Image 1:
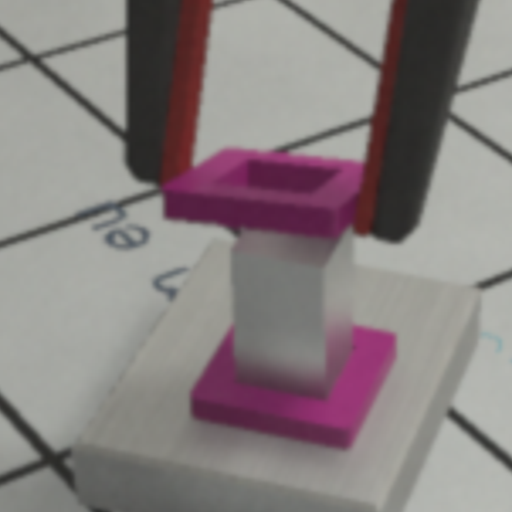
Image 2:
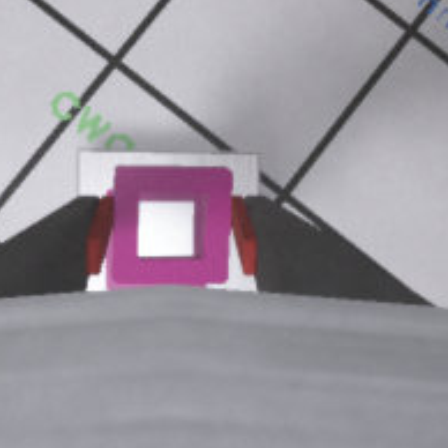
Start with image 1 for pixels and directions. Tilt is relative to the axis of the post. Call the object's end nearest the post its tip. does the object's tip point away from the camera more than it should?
no
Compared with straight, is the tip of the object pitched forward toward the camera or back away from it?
The tip is pitched forward toward the camera.
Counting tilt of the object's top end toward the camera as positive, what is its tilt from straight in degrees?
-16°
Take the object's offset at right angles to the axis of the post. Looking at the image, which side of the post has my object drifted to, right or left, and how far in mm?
Left, 2 mm
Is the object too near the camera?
Yes
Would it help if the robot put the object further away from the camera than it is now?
Yes
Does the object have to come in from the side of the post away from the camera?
No
